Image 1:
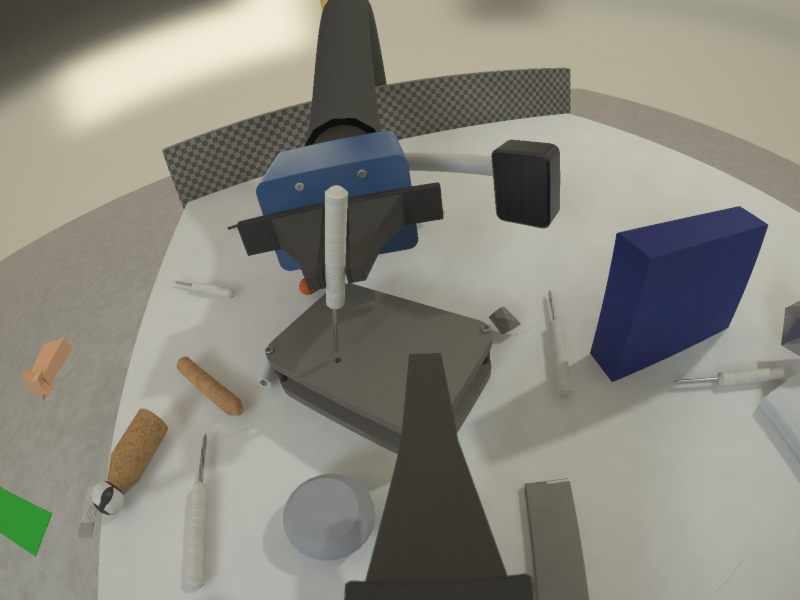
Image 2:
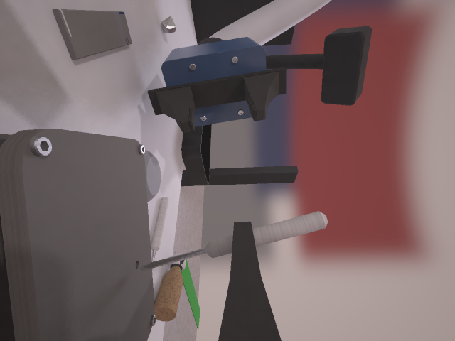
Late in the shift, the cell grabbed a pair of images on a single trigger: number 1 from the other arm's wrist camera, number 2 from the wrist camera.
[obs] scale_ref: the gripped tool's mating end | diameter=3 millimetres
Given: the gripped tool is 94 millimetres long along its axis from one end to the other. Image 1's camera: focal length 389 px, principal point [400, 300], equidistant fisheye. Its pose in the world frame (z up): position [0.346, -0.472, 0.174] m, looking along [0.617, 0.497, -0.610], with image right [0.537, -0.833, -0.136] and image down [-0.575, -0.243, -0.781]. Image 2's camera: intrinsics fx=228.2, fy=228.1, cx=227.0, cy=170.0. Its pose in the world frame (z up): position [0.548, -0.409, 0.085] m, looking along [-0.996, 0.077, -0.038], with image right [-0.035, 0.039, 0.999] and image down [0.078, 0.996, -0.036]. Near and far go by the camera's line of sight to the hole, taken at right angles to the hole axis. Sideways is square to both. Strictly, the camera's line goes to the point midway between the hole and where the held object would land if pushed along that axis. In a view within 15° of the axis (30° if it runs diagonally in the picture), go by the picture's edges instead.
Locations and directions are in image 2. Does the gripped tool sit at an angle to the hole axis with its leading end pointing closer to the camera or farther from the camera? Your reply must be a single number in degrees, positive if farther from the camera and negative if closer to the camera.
9
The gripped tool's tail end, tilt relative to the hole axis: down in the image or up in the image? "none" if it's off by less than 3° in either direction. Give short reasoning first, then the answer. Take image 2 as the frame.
Leading end at [144, 267]
50 mm back along its center line: [236, 242]
If it were straight, that would be at [240, 265]
The difference has a component of 22.3 px up in the image
At about 2.12 px/mm, that's 22.3 / 2.12 = 10.5 mm
Its tail end leans asin(10.5 / 50) = 12° that way, so its leading end points down in the image
=> Up
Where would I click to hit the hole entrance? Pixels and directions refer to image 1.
[337, 360]
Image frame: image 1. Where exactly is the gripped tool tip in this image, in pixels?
[336, 352]
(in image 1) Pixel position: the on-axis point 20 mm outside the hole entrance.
[328, 332]
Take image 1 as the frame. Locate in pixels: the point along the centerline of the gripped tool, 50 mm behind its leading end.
[335, 280]
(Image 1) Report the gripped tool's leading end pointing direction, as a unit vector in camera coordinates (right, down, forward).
[-0.11, 0.72, 0.69]
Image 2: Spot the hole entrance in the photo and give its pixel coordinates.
[137, 264]
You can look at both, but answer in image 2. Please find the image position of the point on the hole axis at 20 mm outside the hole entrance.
[175, 263]
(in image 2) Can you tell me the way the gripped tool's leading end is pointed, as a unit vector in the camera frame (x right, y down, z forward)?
[-0.95, 0.29, 0.10]
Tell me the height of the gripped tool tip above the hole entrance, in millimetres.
4.1 mm
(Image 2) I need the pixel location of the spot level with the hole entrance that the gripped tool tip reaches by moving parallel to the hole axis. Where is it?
[136, 267]
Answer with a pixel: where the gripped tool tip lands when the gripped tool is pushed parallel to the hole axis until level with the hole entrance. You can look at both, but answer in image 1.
[338, 358]
